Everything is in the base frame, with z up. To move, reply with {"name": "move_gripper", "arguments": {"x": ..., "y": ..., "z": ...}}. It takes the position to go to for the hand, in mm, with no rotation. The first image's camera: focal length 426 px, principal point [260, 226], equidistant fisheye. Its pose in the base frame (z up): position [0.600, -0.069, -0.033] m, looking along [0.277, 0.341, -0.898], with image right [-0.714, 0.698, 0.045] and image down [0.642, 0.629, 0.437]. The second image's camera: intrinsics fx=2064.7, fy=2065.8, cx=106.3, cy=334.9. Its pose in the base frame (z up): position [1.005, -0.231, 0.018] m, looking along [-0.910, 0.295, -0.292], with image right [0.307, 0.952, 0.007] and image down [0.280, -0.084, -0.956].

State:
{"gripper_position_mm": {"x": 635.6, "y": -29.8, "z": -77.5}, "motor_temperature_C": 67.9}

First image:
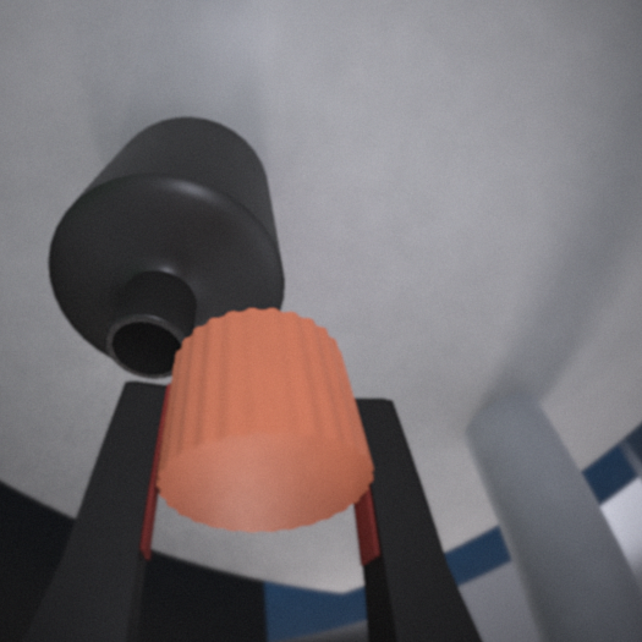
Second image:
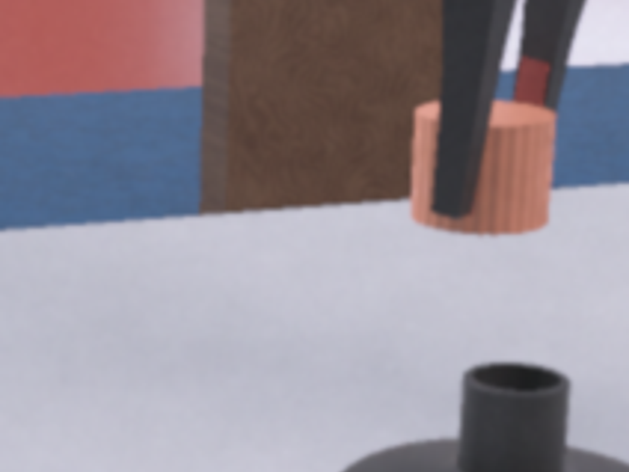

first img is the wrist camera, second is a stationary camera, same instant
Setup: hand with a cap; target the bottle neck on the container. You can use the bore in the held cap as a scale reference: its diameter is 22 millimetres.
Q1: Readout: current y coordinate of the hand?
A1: -29.8
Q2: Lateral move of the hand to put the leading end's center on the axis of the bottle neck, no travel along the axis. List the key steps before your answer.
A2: Now at {"x": 635.6, "y": -29.8, "z": -77.5}
Move by {"x": 29.8, "y": -5.8, "z": 0.0}
x: 635.6 + 29.8 = 665.4
y: -29.8 - 5.8 = -35.6
z: -77.5 + 0.0 = -77.5
So: {"name": "move_gripper", "arguments": {"x": 665.4, "y": -35.6, "z": -77.5}}
